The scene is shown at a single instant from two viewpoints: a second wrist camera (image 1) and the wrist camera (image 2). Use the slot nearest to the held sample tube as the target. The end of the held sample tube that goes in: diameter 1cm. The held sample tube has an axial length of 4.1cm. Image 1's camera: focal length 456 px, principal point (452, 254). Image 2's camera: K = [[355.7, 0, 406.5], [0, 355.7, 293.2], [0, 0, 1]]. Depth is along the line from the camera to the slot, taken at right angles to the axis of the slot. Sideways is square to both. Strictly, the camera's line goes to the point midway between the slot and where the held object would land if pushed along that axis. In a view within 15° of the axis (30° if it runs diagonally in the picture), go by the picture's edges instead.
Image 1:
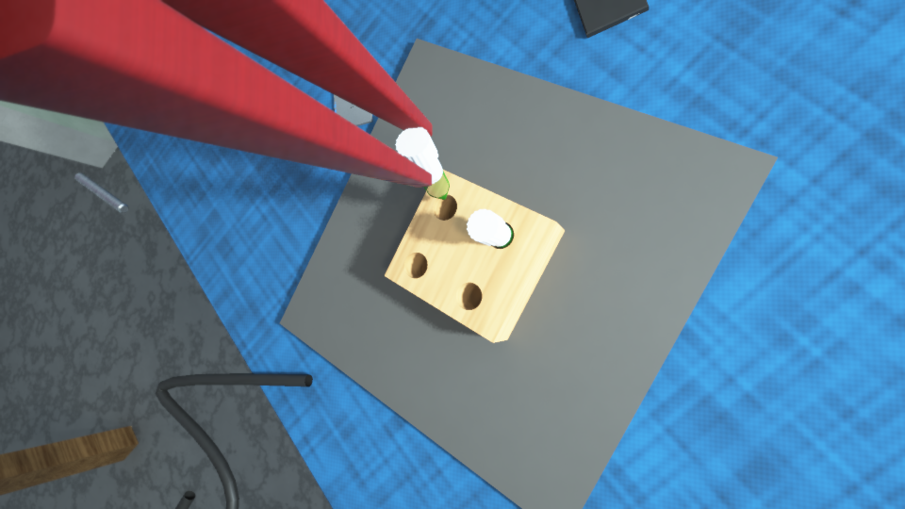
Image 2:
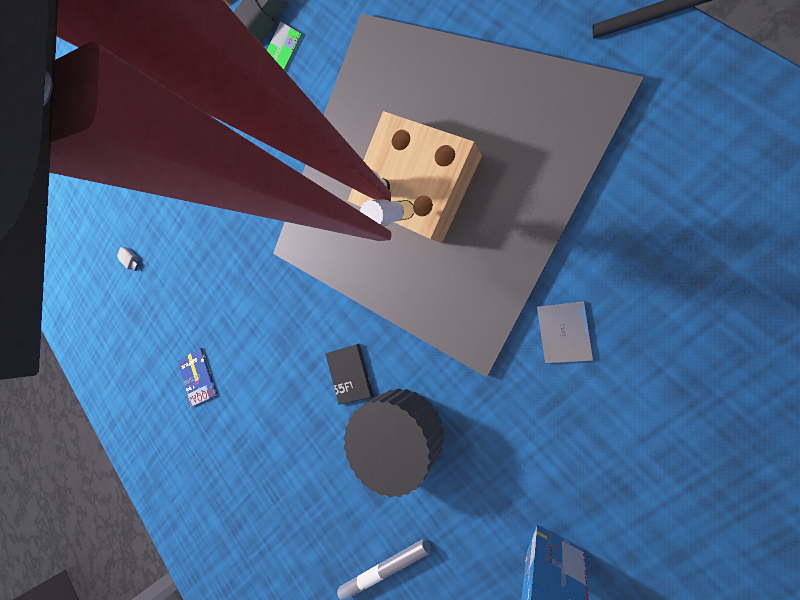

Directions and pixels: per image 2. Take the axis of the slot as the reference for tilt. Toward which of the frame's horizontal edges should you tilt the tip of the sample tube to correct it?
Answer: Toward the bottom edge

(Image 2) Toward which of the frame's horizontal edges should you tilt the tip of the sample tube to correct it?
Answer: Toward the bottom edge

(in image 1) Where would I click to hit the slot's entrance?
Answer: (444, 207)

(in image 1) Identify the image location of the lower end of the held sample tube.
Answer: (443, 197)

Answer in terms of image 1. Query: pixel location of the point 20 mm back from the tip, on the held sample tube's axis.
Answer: (430, 173)

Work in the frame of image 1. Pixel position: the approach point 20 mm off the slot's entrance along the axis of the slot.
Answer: (425, 196)

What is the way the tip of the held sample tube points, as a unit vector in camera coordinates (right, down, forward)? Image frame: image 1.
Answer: [0.25, 0.36, 0.90]

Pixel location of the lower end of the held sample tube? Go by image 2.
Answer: (414, 208)

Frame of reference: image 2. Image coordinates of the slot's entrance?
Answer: (422, 205)

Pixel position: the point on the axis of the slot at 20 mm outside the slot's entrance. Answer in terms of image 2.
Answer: (409, 197)

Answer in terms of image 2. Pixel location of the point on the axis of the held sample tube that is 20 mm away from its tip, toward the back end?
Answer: (395, 211)

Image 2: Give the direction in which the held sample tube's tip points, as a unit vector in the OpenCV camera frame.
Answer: [0.48, -0.26, 0.84]

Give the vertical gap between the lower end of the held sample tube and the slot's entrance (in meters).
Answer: 0.0071 m

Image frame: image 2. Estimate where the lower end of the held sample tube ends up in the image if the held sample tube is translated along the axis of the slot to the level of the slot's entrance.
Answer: (418, 211)

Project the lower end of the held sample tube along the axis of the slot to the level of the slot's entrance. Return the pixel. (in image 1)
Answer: (450, 200)

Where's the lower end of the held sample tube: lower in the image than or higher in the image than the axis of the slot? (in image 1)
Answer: higher

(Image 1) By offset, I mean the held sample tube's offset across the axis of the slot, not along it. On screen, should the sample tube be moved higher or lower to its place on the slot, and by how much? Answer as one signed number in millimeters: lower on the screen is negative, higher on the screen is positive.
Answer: -3.6 mm
